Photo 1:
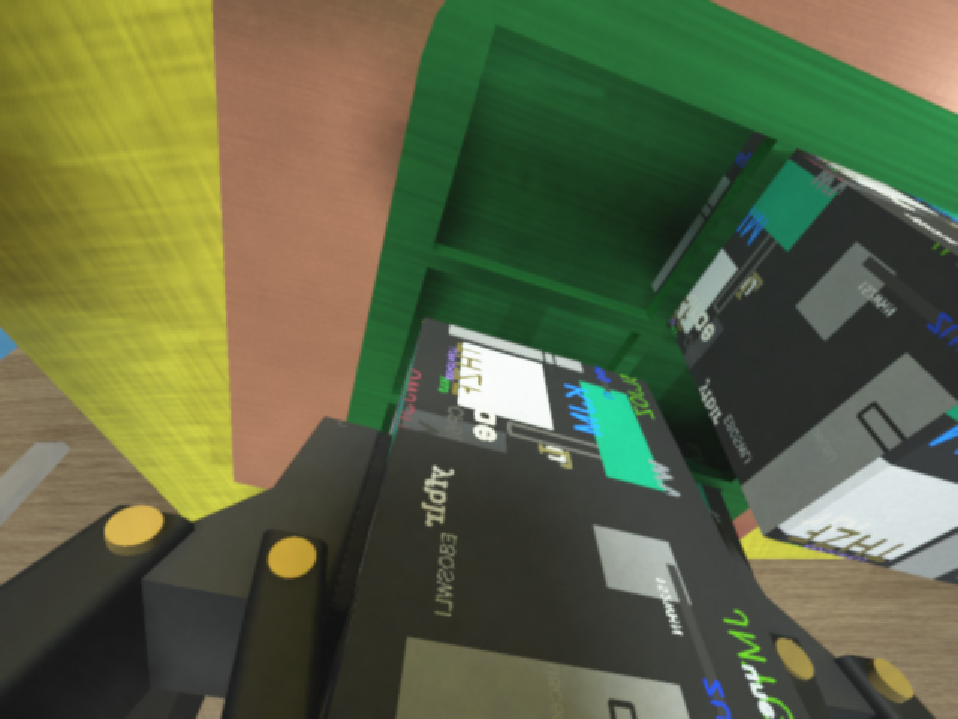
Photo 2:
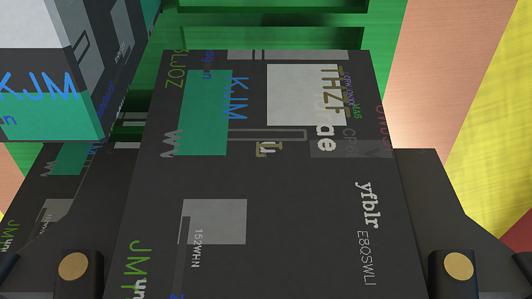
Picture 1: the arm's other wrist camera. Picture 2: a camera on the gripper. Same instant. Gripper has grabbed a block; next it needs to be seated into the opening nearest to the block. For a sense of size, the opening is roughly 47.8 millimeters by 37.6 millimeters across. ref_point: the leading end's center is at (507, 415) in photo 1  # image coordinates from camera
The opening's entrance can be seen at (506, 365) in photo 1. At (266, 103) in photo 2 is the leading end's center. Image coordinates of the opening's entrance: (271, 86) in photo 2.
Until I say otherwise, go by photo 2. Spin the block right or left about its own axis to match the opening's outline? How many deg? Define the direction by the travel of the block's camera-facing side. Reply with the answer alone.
0°

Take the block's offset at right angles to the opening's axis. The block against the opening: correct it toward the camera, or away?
away

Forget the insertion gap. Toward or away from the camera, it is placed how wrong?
Too much toward the camera

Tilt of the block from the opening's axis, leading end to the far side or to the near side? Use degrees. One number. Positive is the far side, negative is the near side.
-7

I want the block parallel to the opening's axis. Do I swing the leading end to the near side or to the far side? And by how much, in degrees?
Far side, 7°
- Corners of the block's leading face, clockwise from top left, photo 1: (427, 319), (638, 381), (568, 490), (389, 446)
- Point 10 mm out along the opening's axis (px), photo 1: (506, 396)
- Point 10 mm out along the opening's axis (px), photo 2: (271, 108)
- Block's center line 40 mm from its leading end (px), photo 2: (265, 245)
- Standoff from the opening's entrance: 12 mm
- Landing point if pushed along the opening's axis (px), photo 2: (266, 76)
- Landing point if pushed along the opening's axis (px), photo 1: (507, 377)
